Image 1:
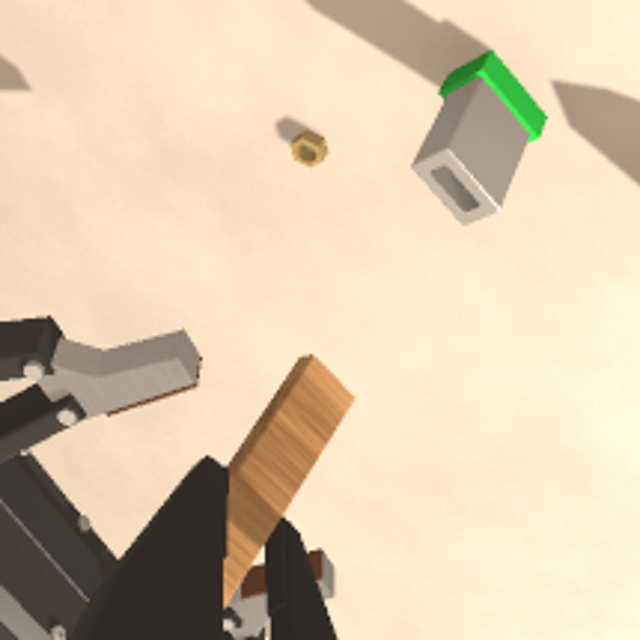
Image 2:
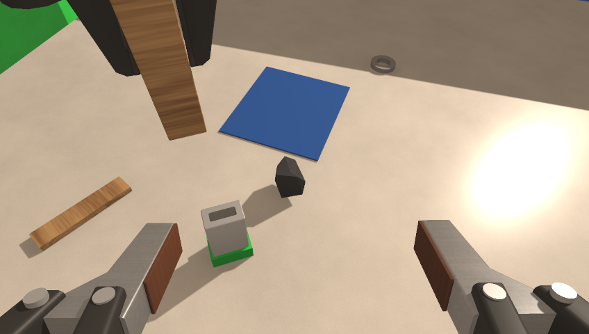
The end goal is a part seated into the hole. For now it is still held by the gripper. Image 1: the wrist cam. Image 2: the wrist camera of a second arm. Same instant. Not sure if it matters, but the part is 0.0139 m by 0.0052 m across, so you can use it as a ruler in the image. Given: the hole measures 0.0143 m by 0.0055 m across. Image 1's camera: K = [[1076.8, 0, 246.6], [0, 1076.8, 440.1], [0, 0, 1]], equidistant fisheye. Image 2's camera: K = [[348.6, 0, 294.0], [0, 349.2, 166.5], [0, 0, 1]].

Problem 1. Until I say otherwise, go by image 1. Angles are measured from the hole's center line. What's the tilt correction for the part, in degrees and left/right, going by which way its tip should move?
6° left

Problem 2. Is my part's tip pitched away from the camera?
No.

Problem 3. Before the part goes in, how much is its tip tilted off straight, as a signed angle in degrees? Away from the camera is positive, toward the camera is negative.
-7°

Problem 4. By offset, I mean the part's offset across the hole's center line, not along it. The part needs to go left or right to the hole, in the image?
Right

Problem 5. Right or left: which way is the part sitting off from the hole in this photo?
left

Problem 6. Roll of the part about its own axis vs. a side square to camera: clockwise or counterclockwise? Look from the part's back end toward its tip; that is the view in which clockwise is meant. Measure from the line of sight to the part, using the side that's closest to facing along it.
clockwise
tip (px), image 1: (327, 378)
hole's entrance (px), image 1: (455, 189)
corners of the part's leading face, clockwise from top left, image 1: (298, 357), (312, 354), (356, 399), (341, 401)
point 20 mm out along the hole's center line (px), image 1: (430, 242)
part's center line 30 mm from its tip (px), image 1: (253, 493)
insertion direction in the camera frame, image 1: [0.41, -0.76, 0.50]
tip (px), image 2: (187, 131)
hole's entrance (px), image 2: (222, 213)
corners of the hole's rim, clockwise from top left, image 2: (208, 213), (234, 206), (237, 214), (210, 221)
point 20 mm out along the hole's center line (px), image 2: (217, 191)
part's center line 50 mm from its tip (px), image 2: (145, 8)
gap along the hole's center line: 66.6 mm
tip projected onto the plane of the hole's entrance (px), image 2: (213, 223)
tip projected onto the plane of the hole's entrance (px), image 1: (427, 178)

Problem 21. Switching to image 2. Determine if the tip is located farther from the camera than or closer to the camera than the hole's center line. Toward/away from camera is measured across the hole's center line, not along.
closer

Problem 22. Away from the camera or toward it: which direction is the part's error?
Toward the camera.

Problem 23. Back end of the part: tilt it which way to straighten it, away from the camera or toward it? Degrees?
Away from the camera, 9°
